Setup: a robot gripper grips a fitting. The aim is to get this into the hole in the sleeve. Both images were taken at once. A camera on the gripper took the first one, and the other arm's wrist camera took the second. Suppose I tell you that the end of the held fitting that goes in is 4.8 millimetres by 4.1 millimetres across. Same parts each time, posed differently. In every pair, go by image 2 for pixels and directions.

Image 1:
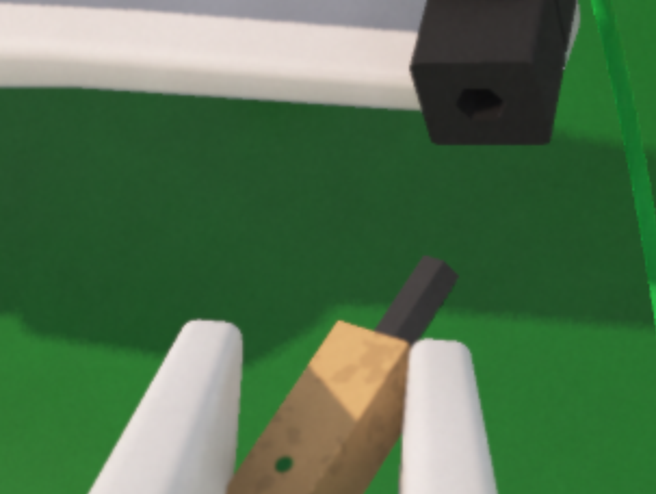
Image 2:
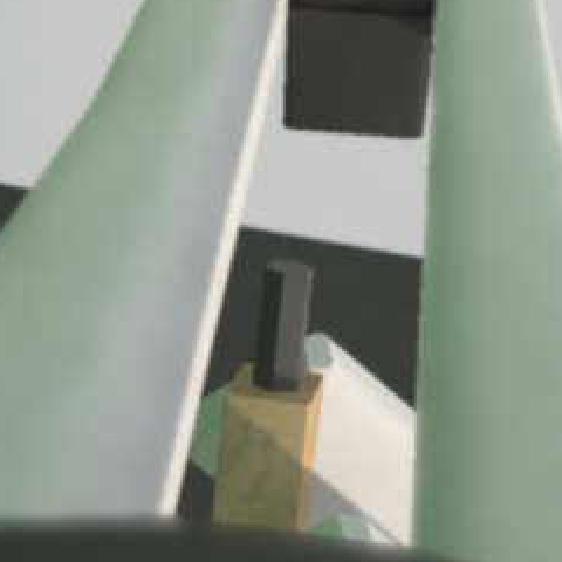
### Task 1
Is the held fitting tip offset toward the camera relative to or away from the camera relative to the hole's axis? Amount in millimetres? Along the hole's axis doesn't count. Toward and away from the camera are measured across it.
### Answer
toward, 1.9 mm

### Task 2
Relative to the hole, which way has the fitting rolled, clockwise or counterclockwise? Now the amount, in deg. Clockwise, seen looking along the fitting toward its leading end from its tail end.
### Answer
counterclockwise, 4 degrees

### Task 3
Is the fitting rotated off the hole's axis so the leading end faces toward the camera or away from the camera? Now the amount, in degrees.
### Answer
away, 20 degrees

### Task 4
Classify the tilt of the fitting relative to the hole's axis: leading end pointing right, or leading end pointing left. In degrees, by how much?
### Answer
right, 4 degrees

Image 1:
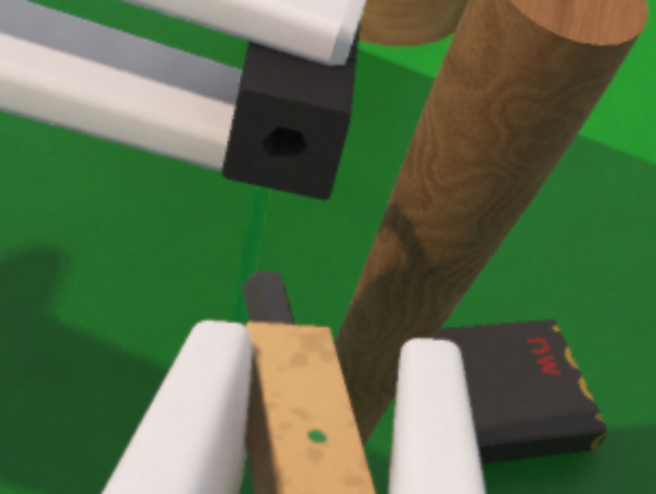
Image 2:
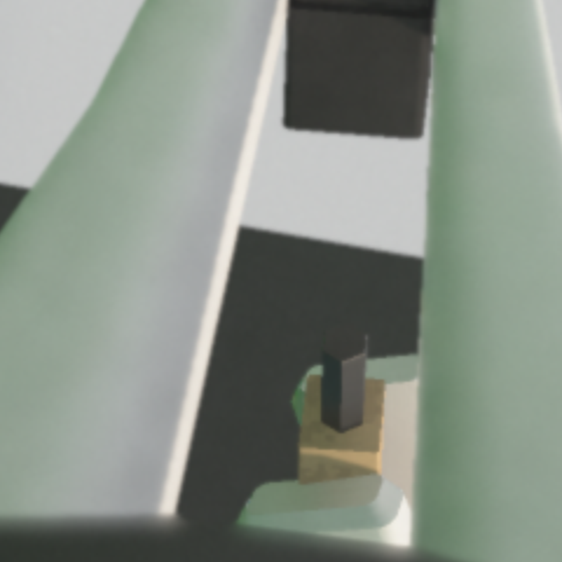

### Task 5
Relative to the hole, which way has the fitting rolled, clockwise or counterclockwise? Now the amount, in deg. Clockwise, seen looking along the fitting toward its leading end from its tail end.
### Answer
clockwise, 1 degree

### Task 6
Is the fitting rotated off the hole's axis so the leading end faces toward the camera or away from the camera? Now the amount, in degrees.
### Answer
toward, 14 degrees

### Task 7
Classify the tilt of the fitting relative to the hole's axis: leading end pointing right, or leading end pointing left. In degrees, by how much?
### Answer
left, 1 degree

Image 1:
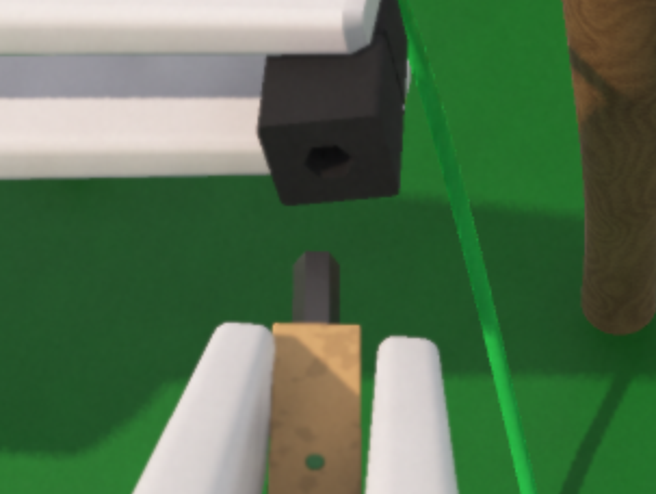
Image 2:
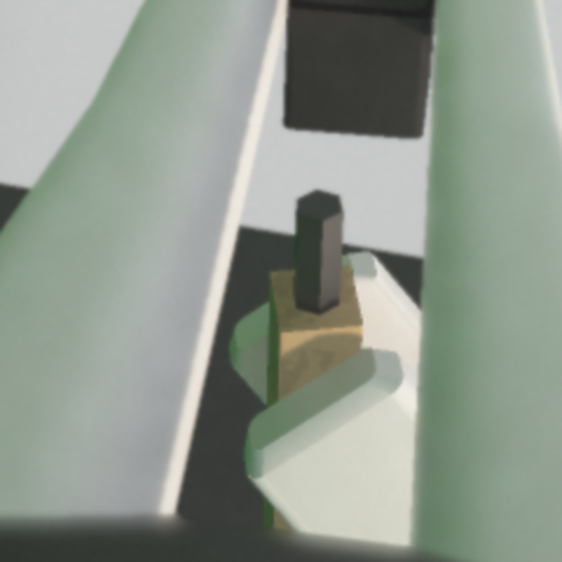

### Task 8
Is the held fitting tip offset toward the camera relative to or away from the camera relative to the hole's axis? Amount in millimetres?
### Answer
toward, 0.9 mm

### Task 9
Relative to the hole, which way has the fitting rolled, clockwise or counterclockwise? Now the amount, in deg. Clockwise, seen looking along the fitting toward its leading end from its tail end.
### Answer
clockwise, 14 degrees

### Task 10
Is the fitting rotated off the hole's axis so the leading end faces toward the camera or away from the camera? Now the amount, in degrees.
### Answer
toward, 4 degrees

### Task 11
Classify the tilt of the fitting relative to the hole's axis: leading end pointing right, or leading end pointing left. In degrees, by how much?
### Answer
0 degrees

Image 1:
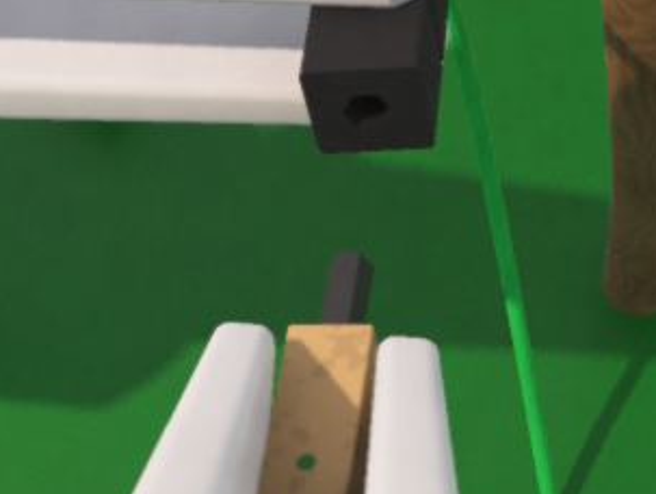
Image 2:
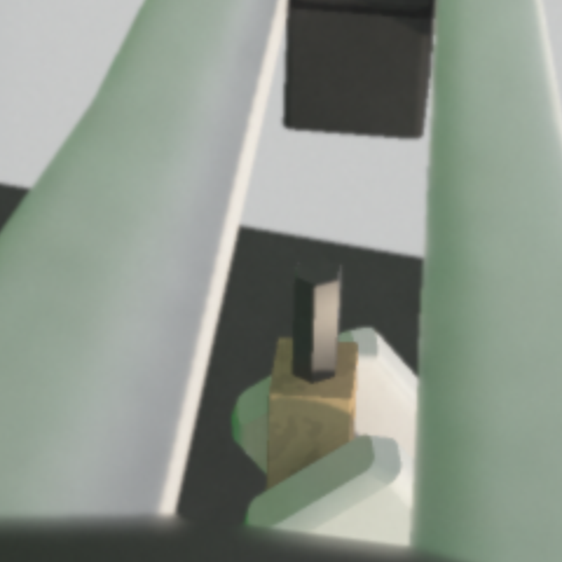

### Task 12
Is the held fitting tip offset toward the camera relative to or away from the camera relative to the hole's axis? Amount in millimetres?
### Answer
toward, 0.1 mm

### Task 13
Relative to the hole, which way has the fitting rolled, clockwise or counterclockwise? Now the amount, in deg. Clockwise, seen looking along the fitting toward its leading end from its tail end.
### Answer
clockwise, 1 degree

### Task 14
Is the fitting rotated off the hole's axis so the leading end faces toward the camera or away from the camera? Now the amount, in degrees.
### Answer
away, 2 degrees

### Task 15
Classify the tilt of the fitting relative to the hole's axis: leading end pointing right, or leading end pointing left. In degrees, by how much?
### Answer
0 degrees
